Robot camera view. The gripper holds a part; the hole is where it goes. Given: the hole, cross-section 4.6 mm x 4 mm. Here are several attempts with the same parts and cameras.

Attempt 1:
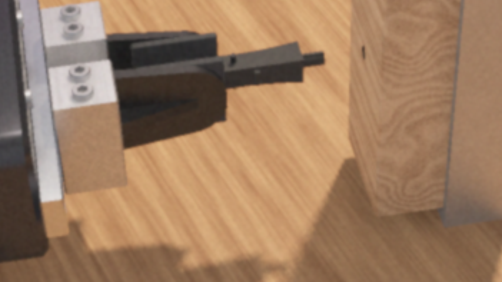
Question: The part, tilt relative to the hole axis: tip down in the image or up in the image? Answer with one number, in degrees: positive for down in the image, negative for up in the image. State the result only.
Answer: 0.0

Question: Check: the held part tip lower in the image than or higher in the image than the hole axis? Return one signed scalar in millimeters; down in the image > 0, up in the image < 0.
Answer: 0.0

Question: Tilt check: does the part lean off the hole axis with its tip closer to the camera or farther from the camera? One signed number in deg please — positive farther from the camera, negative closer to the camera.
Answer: 0.0
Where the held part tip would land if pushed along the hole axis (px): (363, 52)

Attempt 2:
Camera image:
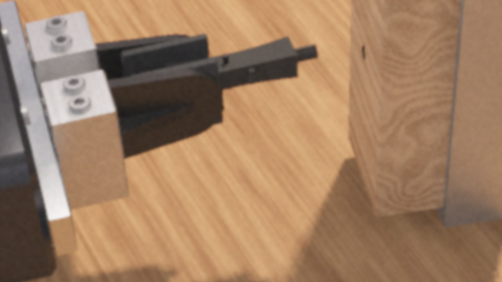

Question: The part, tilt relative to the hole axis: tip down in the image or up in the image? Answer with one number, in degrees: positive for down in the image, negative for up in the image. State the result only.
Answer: -4.4

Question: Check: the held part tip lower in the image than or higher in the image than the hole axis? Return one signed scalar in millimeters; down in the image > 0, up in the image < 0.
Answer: -2.1

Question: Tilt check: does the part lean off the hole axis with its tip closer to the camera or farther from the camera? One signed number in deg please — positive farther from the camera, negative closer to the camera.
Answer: 2.9
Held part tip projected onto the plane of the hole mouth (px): (366, 44)

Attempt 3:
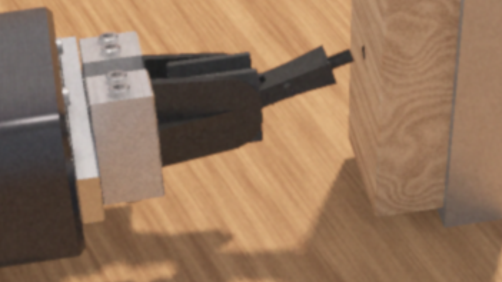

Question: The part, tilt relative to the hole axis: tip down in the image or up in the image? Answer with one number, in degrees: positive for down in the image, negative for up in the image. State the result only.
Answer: -13.3

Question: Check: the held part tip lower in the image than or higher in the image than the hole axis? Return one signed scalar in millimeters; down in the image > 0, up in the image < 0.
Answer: 0.3

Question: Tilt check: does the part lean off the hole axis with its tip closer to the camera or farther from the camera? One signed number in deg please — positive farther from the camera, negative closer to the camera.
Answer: -12.6
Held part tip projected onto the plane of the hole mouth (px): (364, 53)

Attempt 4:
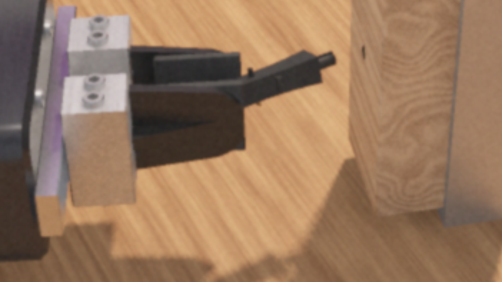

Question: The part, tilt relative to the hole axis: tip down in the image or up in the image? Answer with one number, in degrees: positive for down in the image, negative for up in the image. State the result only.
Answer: -10.7

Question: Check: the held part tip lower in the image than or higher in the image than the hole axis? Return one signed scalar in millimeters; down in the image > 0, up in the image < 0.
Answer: 0.5

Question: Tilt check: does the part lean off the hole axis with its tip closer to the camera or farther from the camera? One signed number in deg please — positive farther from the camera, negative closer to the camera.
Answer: 14.3
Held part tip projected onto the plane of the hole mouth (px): (361, 54)
